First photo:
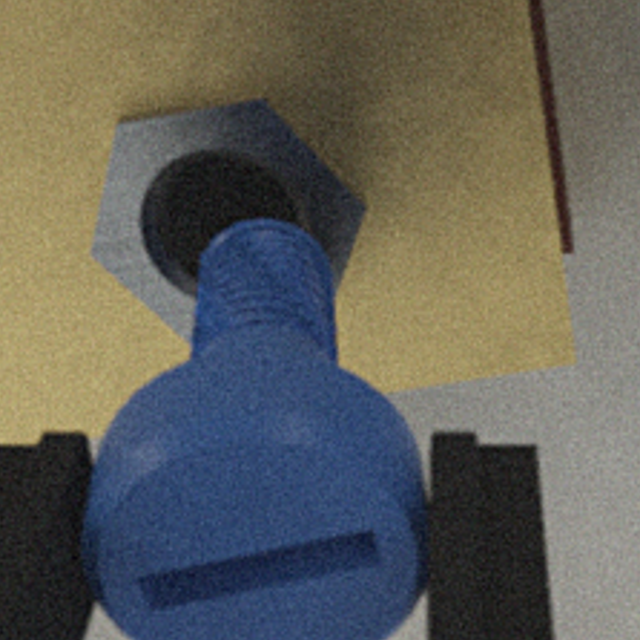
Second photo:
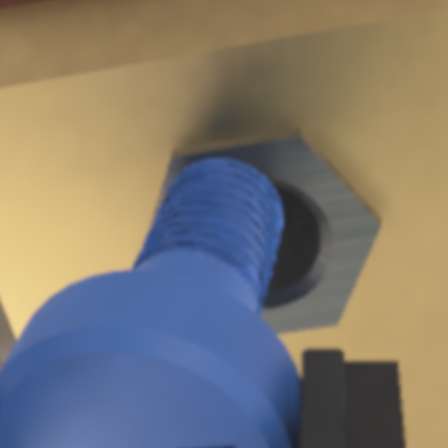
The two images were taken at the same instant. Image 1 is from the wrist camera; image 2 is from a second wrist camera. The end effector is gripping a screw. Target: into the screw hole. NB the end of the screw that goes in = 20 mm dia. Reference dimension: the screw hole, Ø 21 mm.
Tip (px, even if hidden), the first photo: [266, 278]
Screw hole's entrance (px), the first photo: [226, 232]
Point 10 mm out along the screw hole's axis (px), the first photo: [216, 264]
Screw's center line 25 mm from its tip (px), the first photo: [264, 368]
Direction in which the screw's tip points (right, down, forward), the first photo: [-0.10, -0.62, 0.77]
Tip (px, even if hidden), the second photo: [224, 211]
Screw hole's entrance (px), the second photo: [258, 245]
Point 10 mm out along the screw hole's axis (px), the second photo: [256, 276]
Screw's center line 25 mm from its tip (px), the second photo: [196, 291]
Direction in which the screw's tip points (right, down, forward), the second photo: [0.10, -0.62, 0.78]
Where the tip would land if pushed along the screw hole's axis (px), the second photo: [225, 208]
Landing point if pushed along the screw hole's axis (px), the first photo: [267, 274]
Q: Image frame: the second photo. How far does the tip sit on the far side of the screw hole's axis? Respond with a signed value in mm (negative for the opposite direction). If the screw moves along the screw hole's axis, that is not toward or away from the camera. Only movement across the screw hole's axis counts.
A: -6
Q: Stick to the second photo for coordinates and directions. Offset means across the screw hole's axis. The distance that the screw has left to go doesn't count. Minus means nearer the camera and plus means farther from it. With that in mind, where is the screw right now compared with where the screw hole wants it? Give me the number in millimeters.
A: -6 mm
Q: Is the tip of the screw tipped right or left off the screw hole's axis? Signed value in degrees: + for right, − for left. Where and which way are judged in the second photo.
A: +6
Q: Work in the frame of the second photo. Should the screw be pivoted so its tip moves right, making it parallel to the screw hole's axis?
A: No
